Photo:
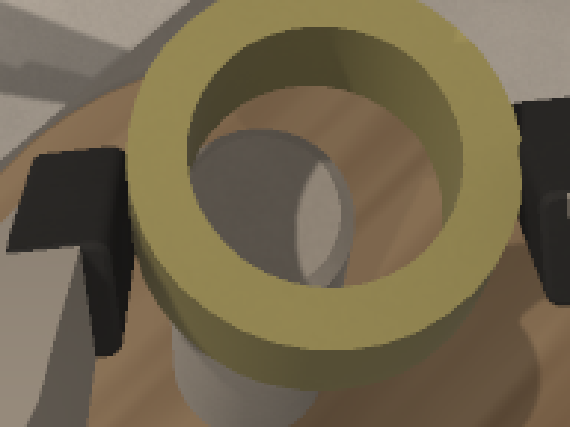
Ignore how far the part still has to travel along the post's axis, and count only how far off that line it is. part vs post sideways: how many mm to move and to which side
4.7 mm, left
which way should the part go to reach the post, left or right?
left
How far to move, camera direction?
1.0 mm away from the camera.
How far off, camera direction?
1.0 mm too close to the camera.
